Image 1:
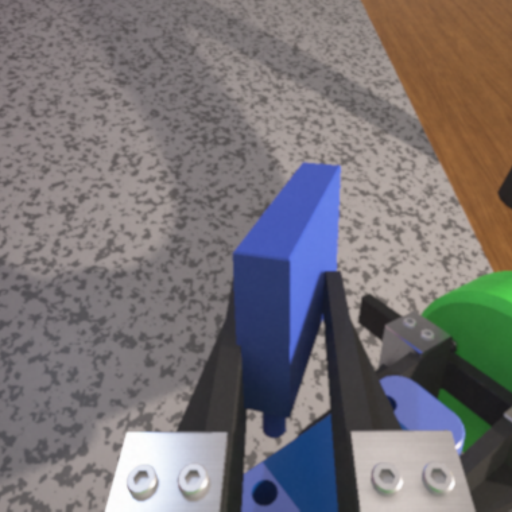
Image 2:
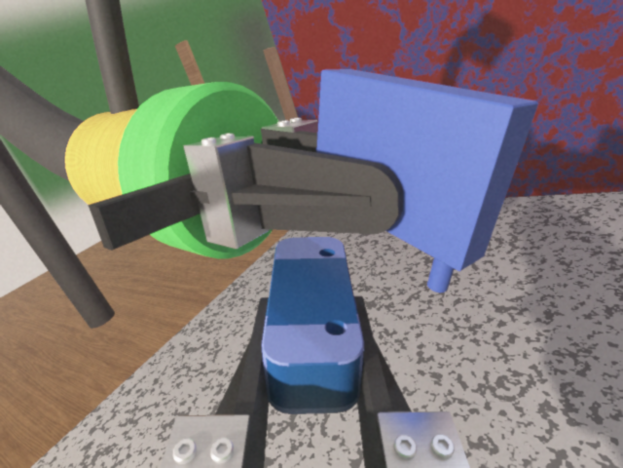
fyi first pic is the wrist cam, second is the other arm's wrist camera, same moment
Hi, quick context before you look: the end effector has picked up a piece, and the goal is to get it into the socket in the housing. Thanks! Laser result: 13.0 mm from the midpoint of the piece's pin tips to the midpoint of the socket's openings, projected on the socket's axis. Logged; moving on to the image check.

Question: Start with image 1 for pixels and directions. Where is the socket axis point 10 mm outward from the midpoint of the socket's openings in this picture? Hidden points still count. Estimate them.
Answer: (331, 418)
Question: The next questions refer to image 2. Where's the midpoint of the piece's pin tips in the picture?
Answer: (381, 253)
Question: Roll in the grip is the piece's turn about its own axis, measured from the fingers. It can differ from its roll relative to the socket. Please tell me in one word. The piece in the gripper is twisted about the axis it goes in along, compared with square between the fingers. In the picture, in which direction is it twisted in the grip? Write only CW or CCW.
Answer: CW
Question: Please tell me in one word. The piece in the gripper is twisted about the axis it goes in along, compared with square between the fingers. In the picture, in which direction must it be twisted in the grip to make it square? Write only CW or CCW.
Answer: CCW
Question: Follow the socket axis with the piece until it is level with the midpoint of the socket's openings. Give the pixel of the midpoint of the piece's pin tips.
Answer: (378, 285)
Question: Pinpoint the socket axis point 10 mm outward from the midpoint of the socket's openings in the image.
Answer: (331, 260)
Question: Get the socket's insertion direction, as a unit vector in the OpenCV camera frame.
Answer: [0.01, 0.89, 0.46]
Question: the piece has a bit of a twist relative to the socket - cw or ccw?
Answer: ccw
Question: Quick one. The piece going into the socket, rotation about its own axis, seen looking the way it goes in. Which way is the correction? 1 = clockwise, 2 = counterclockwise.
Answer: 1
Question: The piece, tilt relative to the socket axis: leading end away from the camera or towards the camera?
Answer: away
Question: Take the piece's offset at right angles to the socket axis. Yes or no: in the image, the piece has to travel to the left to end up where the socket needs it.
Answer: Yes
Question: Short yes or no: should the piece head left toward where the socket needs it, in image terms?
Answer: Yes
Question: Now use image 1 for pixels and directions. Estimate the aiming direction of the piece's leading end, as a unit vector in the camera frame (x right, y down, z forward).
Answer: [0.00, 0.93, 0.36]
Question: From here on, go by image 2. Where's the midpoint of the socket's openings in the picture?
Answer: (330, 284)
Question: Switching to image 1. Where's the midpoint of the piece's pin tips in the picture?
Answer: (296, 369)
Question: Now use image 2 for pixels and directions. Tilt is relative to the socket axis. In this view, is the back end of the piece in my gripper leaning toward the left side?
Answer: No
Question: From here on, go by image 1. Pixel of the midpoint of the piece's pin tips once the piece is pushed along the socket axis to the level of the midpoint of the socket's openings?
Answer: (296, 401)
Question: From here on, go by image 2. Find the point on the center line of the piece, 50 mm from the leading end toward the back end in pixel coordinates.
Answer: (409, 94)
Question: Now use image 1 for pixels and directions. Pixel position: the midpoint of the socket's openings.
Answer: (330, 444)
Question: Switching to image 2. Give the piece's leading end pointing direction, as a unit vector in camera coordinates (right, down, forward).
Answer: [-0.05, 0.86, 0.51]
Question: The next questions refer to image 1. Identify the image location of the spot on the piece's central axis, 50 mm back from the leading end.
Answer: (297, 210)
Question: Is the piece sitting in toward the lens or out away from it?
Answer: out
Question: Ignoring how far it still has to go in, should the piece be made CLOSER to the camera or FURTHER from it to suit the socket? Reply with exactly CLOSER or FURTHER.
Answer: CLOSER
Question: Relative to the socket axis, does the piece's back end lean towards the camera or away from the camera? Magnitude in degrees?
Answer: away, 5 deg
